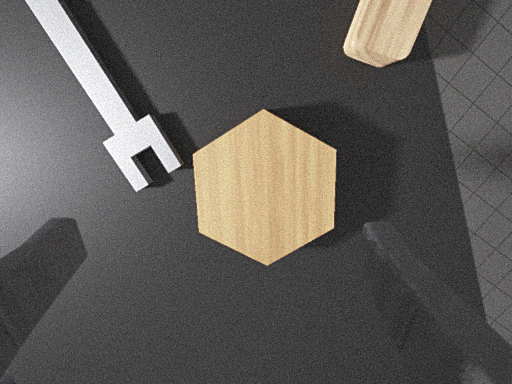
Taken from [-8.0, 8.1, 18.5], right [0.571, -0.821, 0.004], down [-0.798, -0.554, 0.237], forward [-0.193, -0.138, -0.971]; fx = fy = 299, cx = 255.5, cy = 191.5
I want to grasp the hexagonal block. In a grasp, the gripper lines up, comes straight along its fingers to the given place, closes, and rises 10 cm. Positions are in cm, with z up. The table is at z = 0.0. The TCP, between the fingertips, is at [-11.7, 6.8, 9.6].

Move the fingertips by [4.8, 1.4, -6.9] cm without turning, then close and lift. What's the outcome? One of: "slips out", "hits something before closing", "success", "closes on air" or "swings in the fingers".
closes on air

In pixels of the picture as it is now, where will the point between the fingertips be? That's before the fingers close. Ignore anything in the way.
[264, 97]

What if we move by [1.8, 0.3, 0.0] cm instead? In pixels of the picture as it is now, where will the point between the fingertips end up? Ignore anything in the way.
[245, 190]

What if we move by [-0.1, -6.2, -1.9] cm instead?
[352, 303]

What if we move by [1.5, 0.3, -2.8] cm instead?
[243, 177]

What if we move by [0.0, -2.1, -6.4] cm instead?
[267, 214]

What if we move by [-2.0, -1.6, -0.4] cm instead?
[230, 303]
